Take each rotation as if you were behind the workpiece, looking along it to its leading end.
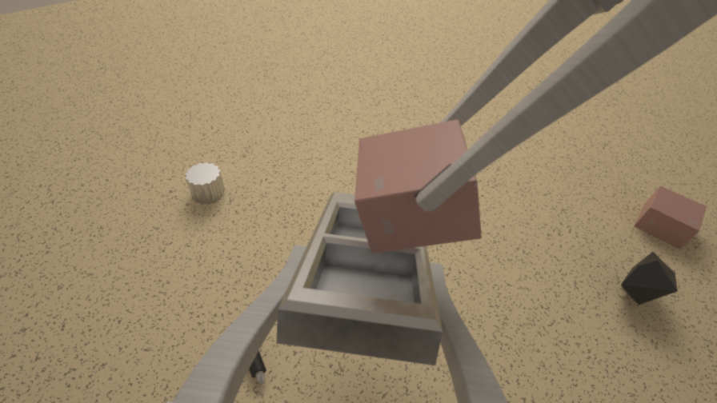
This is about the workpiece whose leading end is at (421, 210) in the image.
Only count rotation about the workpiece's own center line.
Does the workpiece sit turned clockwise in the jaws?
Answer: yes
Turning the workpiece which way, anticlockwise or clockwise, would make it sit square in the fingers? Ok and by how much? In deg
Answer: anticlockwise, 6 degrees
